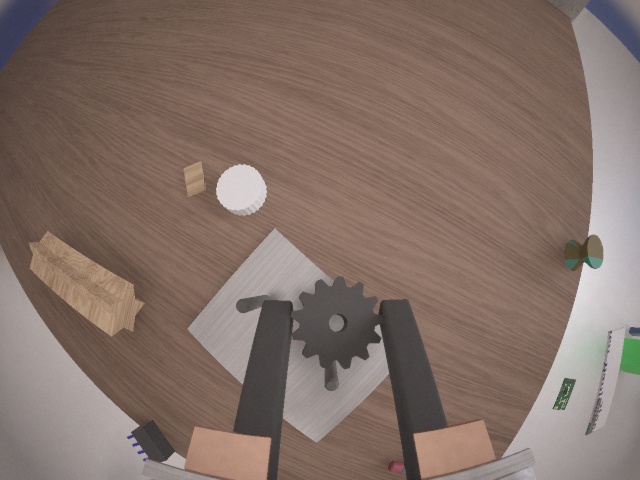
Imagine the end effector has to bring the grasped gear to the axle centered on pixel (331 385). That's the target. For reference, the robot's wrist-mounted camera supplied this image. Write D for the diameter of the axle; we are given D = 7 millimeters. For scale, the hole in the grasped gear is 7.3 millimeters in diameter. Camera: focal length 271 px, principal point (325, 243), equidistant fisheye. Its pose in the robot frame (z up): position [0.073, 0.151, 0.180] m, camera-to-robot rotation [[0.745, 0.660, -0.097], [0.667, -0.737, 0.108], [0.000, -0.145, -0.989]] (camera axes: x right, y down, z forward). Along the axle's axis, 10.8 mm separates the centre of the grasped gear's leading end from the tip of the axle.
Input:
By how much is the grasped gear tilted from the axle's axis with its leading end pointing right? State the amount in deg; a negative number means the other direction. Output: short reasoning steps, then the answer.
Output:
Leading end at (335, 323)
10 mm back along its center line: (339, 322)
If it were straight, that would be at (336, 326)
The difference has a component of 3.2 px right
At about 2.61 px/mm, that's 3.2 / 2.61 = 1.2 mm
Its back end leans asin(1.2 / 10) = 7° that way, so its leading end points left
=> -7
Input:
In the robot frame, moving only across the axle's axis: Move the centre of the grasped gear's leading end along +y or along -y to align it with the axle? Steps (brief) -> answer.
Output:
Move right ≈ -4.8 mm, along [0.67, 0.75, 0.00]
Move farther from the camera ≈ 32.3 mm, along [0.75, -0.67, 0.00]
y: -4.8 × 0.75 + 32.3 × -0.67 = -25.2 mm
=> -y
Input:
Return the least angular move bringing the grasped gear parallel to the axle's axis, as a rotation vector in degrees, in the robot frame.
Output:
[11, 1, 0]
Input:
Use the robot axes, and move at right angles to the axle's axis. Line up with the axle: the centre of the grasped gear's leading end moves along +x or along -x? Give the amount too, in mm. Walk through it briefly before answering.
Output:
Move right ≈ -4.8 mm, along [0.67, 0.75, 0.00]
Move farther from the camera ≈ 32.3 mm, along [0.75, -0.67, 0.00]
x: -4.8 × 0.67 + 32.3 × 0.75 = 21.0 mm
=> +x, 21.0 mm
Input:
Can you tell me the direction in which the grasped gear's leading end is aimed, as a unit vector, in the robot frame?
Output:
[0.02, -0.18, -0.98]
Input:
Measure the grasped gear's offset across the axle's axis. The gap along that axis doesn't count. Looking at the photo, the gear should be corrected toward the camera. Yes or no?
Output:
No
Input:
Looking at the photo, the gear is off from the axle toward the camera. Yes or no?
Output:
Yes
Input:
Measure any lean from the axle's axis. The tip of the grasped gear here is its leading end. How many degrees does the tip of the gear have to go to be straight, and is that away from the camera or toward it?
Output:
8°, toward the camera
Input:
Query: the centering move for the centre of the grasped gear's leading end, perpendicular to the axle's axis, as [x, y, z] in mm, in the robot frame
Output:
[20.9, -25.1, 0.0]
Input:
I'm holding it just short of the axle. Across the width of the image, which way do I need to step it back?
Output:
To the left.
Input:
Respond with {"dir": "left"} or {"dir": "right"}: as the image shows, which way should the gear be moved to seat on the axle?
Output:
{"dir": "left"}
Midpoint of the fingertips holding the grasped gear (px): (336, 309)
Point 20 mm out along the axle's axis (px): (332, 402)
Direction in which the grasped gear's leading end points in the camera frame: [-0.11, 0.29, 0.95]
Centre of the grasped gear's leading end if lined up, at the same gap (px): (332, 394)
